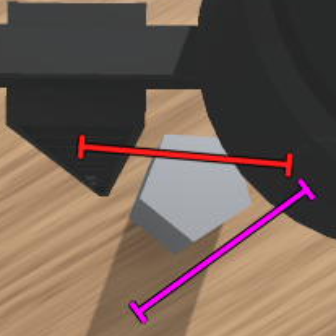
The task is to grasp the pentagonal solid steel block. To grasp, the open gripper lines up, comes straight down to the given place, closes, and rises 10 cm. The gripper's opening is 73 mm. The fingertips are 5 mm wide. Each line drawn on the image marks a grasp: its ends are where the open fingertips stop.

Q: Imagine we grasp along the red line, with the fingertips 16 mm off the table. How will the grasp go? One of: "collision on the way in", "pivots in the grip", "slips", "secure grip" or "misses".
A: secure grip
